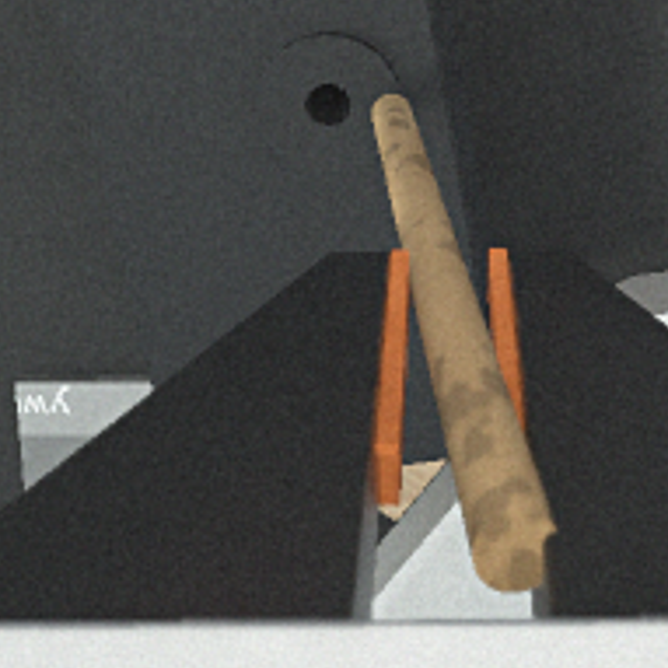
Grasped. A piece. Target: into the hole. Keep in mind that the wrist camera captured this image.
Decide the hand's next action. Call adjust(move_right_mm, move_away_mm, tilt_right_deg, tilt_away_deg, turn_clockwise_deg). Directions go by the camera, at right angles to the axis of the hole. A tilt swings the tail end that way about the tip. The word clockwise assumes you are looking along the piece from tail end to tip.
adjust(-7.4, 1.8, -7, 7, 0)
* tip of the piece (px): (391, 112)
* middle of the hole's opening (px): (328, 105)
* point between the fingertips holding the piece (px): (449, 272)
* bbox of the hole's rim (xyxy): [306, 84, 350, 126]
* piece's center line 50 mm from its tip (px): (455, 336)
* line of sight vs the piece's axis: 18.8°
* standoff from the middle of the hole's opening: 2.3 mm
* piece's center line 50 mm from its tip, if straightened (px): (347, 393)
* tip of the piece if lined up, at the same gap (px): (326, 113)
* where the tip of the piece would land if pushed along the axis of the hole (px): (392, 105)
